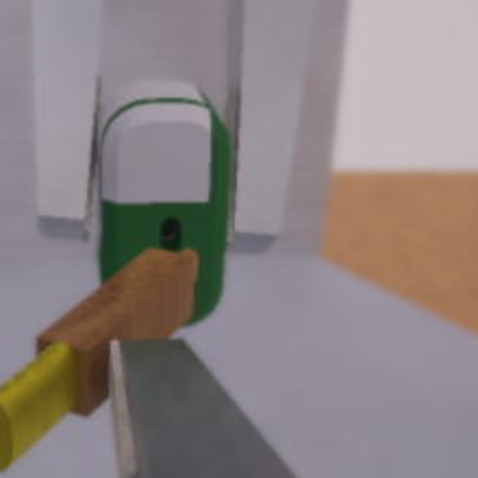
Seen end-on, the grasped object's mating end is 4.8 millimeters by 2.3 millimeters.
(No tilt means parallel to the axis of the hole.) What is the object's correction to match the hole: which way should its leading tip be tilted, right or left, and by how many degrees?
Left, 30.6 degrees
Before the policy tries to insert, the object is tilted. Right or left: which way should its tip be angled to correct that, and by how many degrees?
Left, 30.6 degrees
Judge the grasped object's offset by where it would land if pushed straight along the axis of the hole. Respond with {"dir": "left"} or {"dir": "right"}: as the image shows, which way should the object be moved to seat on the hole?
{"dir": "left"}
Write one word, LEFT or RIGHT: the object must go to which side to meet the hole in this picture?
LEFT
